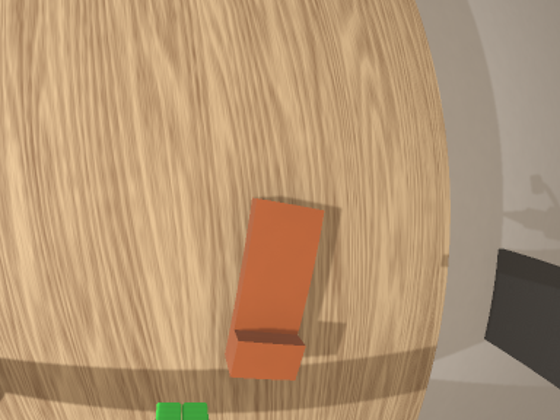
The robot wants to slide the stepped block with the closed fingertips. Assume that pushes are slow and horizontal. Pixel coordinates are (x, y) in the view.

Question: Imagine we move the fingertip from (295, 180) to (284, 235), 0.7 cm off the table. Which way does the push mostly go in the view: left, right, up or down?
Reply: down

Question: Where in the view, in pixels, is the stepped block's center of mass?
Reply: (271, 303)

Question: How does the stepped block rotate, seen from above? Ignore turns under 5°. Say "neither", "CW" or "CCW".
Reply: neither
